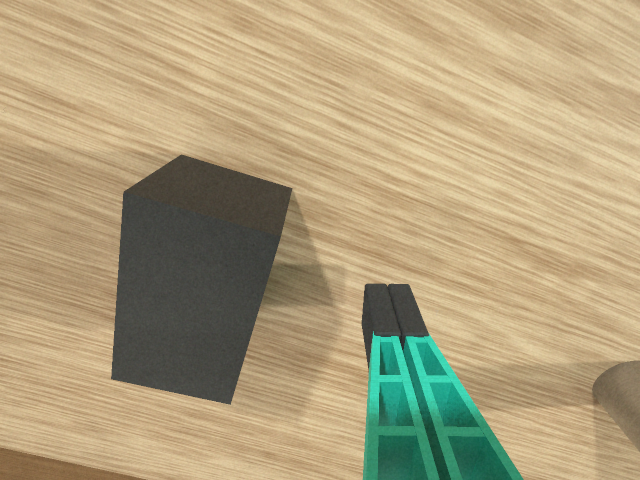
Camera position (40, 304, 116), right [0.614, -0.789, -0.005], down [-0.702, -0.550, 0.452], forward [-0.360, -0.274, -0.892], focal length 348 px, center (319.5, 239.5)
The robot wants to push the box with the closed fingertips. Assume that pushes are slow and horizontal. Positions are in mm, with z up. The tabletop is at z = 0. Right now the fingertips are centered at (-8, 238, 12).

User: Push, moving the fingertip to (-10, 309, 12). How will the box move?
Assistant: It slides, and turns counterclockwise by about 45° (seen from above).
